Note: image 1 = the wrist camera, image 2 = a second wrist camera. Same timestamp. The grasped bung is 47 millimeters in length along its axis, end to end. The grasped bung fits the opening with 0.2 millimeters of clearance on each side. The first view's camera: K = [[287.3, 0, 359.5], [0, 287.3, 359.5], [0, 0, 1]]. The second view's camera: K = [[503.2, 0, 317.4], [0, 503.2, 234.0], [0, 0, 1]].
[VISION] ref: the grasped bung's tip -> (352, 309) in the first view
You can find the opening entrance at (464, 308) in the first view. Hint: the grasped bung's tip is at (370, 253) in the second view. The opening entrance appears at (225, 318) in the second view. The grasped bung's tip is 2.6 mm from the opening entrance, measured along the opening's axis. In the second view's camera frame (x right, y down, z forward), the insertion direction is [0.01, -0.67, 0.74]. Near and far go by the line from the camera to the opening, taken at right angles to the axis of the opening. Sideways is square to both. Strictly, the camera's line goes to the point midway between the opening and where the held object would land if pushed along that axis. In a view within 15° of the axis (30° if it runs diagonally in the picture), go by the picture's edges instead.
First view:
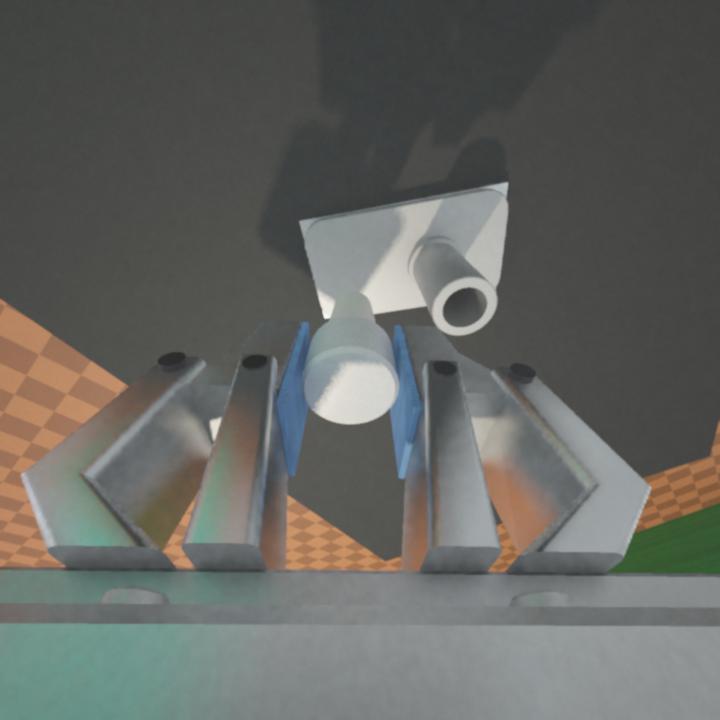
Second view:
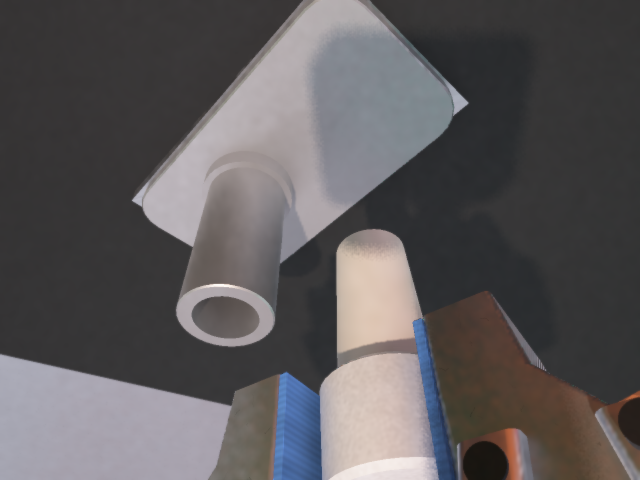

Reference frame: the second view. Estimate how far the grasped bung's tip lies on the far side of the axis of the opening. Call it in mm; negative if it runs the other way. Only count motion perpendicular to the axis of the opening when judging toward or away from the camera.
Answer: -27.2

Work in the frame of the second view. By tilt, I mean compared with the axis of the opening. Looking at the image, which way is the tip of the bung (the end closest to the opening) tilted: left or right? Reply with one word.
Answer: left

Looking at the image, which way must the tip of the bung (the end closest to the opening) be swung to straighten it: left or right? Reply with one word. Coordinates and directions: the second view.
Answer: right

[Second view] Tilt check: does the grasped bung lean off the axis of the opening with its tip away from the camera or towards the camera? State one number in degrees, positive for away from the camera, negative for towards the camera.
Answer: -2

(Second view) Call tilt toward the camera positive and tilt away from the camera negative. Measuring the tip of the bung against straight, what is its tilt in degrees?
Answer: +2°
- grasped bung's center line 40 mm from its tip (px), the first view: (350, 374)
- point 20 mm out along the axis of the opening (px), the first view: (483, 336)
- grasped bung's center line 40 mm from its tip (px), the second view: (396, 449)
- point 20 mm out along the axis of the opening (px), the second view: (212, 393)
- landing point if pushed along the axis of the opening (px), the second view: (369, 244)
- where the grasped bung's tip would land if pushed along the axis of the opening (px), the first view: (353, 306)

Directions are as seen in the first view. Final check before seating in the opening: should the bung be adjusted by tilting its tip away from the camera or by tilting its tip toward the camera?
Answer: It should be adjusted by tilting its tip 3° toward the camera.

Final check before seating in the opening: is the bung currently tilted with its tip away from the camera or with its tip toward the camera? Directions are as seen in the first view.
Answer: It is tilted with its tip 3° away from the camera.
